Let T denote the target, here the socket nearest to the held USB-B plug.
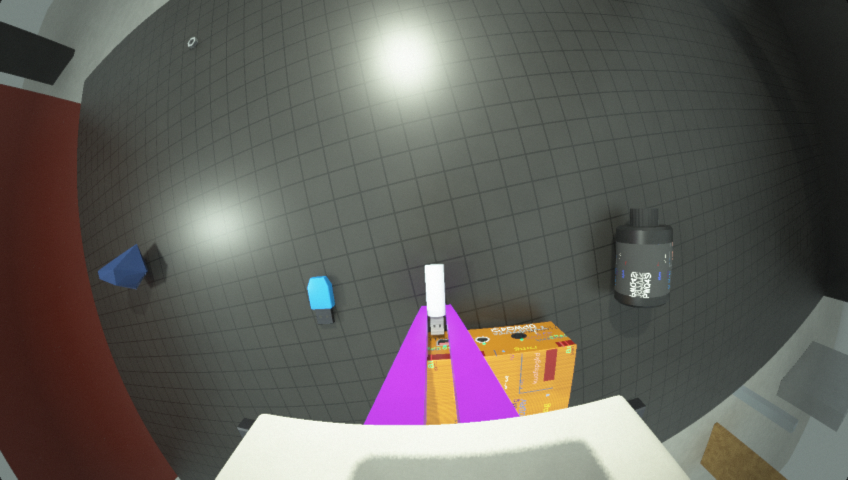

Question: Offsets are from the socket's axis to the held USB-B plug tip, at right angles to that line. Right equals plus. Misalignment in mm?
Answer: -4.1 mm
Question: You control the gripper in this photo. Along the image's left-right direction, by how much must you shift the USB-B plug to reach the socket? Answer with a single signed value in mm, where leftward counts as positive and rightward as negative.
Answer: -4.1 mm
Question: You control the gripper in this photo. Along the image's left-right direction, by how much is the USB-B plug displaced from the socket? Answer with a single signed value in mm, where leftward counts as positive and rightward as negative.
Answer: +4.1 mm
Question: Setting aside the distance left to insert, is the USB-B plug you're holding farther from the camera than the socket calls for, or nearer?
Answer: Farther
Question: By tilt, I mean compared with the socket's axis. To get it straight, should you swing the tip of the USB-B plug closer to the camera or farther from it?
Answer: farther
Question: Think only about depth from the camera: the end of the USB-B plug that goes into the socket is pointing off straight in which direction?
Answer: Toward the camera
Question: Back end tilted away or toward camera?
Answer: away
